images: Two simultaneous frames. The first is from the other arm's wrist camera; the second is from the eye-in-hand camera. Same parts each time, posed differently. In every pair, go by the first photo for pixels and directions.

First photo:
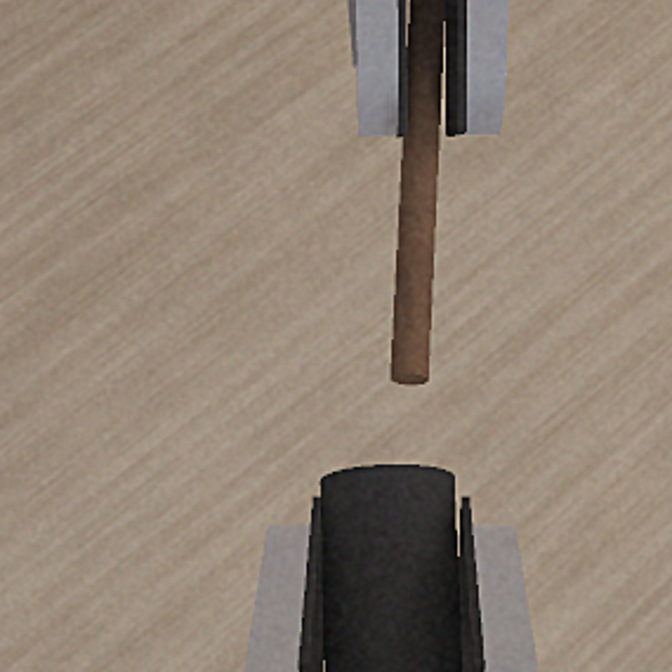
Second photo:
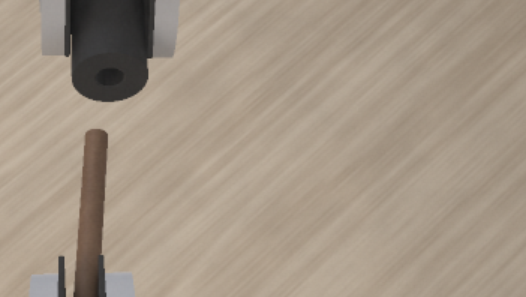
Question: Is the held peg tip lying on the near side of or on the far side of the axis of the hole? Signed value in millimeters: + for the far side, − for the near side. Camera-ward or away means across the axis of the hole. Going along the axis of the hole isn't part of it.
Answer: 1.8
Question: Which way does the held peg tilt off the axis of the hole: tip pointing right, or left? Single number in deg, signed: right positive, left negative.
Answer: -5
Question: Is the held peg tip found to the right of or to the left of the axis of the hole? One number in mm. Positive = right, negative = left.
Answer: 2.8
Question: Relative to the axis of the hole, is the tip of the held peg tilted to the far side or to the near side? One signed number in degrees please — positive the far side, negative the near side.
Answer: 0
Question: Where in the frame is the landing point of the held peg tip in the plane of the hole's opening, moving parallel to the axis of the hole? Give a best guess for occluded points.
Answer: (412, 481)
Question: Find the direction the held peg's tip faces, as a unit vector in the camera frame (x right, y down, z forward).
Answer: [-0.05, 0.98, -0.19]

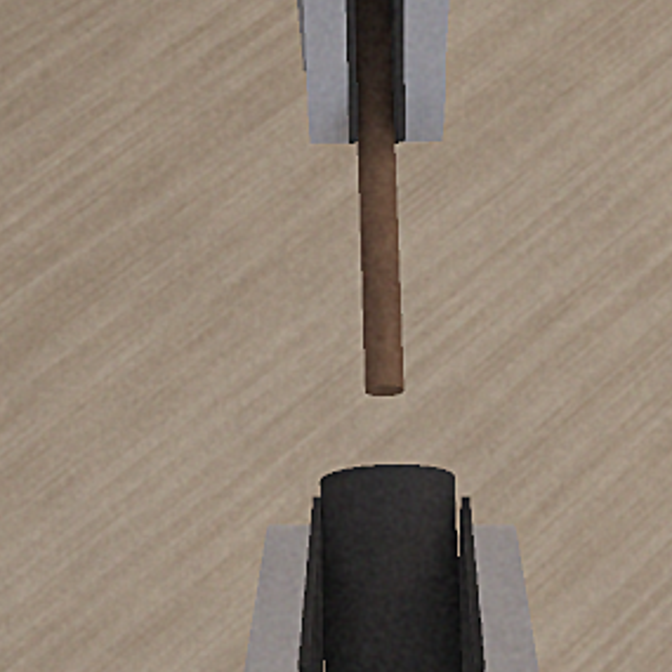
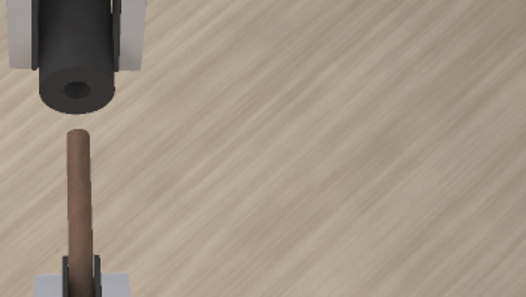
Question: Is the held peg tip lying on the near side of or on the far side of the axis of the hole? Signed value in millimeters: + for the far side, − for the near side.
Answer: 0.0
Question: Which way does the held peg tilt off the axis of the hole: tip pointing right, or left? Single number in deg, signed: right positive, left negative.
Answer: 0
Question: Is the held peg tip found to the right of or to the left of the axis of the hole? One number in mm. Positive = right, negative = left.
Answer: 0.0
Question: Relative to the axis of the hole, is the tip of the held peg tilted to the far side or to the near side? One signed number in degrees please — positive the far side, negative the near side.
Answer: 0
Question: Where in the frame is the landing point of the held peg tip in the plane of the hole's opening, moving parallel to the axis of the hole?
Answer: (387, 479)
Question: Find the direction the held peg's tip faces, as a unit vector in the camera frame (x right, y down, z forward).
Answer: [0.03, 0.98, -0.19]

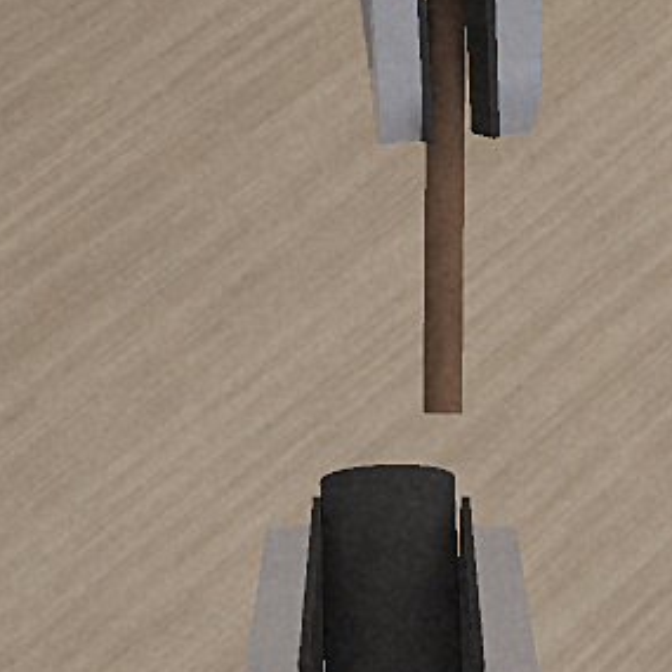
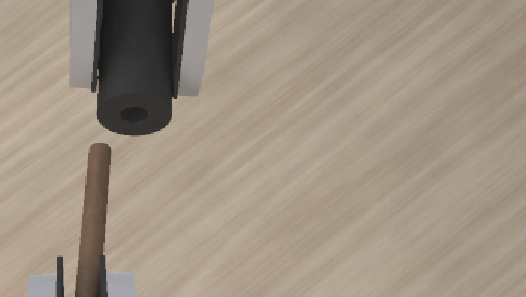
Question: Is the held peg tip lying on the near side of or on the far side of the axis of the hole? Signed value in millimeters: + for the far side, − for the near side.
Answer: 1.0
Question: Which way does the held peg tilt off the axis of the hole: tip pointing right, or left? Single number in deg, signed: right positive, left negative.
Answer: -3
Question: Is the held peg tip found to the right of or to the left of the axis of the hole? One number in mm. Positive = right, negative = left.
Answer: 6.4
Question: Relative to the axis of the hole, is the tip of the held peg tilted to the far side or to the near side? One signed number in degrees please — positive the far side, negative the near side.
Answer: 12
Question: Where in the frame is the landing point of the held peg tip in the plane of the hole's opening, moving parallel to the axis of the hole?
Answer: (445, 479)
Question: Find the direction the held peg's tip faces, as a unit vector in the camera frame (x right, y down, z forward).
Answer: [-0.01, 1.00, 0.02]

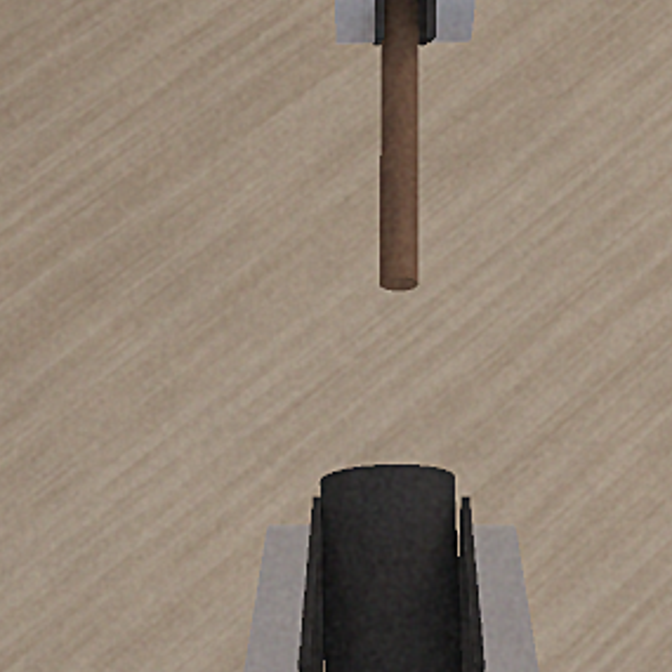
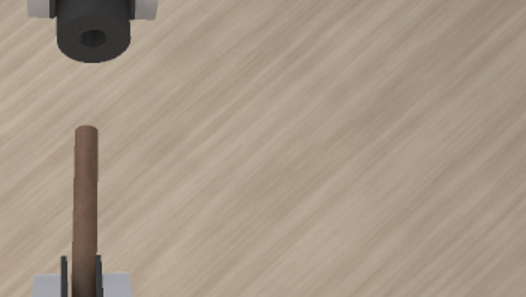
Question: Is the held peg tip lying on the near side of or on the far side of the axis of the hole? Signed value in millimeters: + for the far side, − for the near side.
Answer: -1.5
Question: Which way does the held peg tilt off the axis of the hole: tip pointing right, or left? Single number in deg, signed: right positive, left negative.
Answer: -2
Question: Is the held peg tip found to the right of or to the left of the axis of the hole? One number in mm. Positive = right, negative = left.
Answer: 2.0
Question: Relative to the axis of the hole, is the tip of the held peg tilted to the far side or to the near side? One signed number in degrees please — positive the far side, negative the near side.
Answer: 0
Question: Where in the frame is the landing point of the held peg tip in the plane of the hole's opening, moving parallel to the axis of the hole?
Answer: (405, 475)
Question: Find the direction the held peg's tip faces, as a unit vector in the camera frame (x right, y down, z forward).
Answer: [-0.01, 0.98, -0.19]

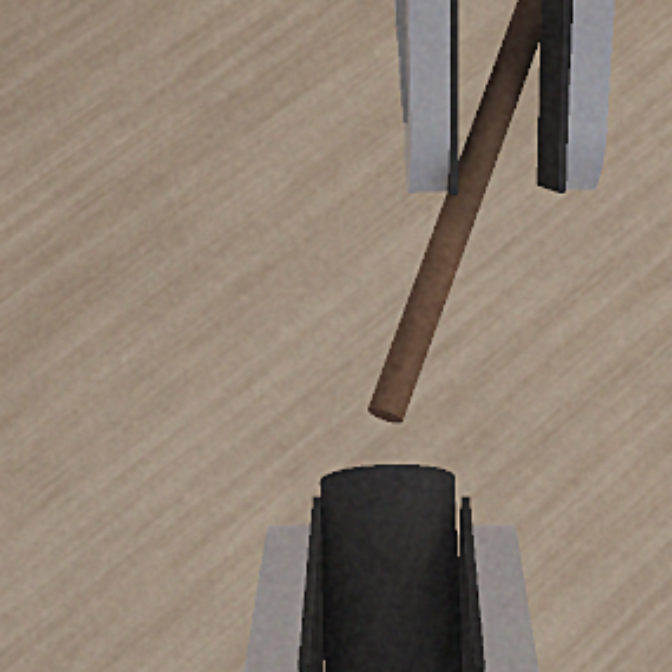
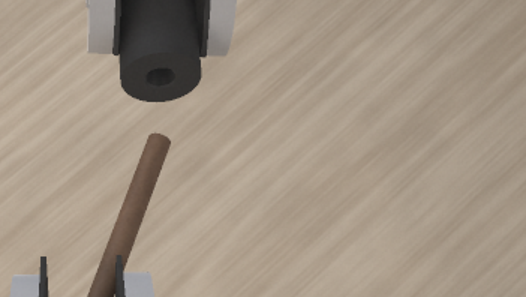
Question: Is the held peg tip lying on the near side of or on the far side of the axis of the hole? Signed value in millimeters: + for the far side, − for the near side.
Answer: 6.5
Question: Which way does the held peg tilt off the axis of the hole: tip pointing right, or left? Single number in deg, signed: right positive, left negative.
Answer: -21
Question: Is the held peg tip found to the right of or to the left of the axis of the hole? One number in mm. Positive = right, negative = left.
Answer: 0.0
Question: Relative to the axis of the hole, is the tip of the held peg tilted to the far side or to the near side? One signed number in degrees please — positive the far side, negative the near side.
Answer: -1
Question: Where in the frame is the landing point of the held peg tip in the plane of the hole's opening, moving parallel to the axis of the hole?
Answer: (387, 491)
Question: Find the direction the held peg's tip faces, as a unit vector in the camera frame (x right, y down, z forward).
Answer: [-0.33, 0.93, -0.19]
